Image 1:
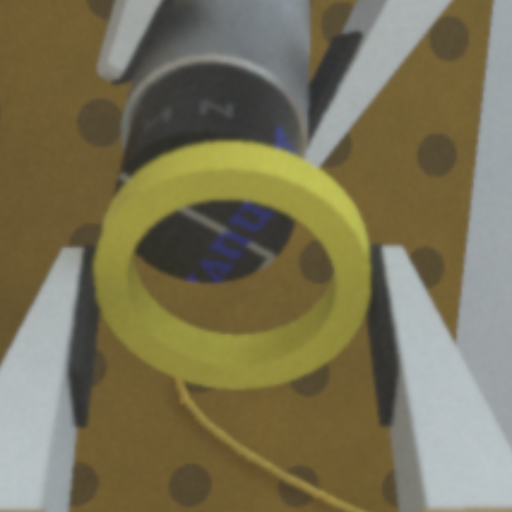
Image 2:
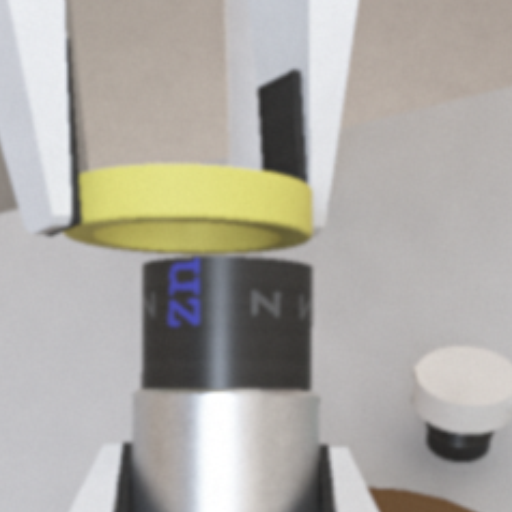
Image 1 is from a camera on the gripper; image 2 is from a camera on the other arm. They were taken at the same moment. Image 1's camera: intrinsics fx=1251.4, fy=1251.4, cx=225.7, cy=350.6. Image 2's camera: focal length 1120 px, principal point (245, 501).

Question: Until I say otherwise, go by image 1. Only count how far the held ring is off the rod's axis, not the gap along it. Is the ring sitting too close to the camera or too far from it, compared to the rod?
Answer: Too far

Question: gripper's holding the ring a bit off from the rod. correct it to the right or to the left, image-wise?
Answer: to the left

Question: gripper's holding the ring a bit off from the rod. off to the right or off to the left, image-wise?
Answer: to the right
